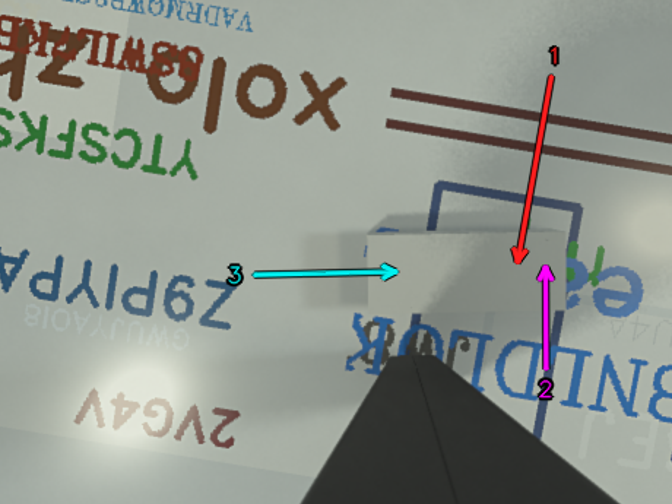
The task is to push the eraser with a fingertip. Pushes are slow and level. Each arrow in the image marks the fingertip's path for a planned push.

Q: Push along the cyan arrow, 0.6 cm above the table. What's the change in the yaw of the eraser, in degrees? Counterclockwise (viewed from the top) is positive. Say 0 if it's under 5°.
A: 0
